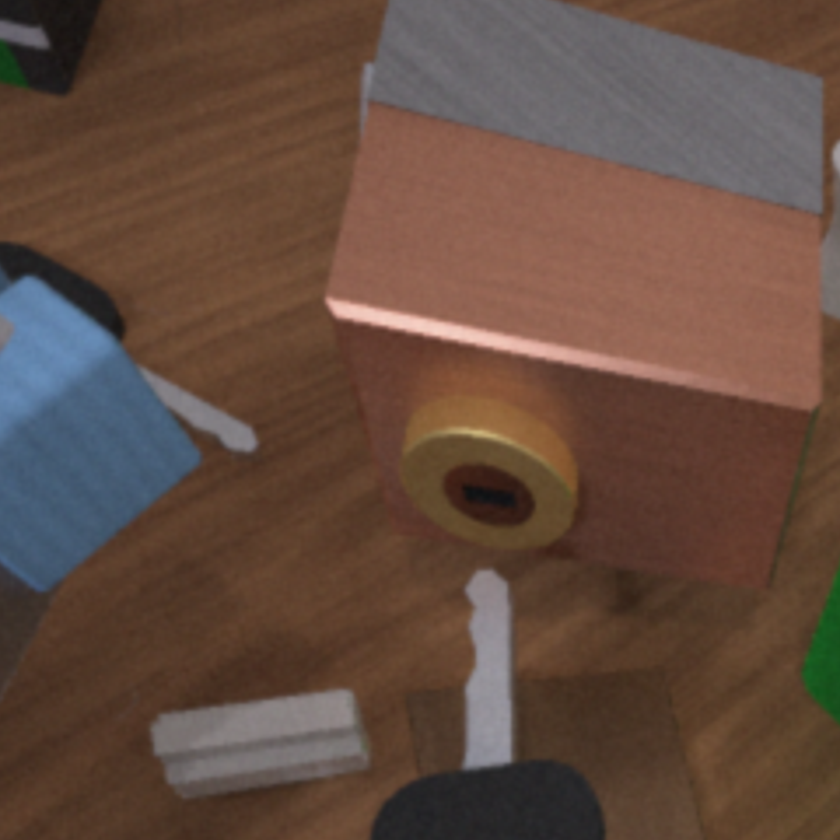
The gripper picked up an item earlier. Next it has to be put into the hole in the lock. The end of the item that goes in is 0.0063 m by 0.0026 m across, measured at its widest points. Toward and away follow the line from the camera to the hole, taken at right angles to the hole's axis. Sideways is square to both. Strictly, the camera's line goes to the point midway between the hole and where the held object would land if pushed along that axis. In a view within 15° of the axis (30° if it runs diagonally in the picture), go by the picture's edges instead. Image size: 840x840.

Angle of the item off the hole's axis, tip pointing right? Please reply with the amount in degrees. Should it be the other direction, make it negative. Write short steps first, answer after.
Tip at [487, 577]
30 mm back along its center line: [489, 761]
If it were straight, that would be at [461, 774]
The difference has a component of 25.2 px right
At about 8.66 px/mm, that's 25.2 / 8.66 = 2.9 mm
Its back end leans asin(2.9 / 30) = 6° that way, so its tip points left
Final answer: -6
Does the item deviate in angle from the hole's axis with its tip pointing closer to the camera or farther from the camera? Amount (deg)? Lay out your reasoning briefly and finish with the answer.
If it were straight, the item would be seen about 54° from end-on
It's seen about 47° from end-on
Its back end leans 54 - 47 = 7° closer to the camera, so its tip points farther from the camera
Final answer: farther, 7°
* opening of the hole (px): [489, 496]
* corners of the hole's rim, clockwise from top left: [461, 483], [514, 492], [516, 508], [464, 500]
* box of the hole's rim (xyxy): [461, 483, 516, 508]
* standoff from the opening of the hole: 13.2 mm
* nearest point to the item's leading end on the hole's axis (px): [478, 574]
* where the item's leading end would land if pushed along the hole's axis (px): [498, 499]
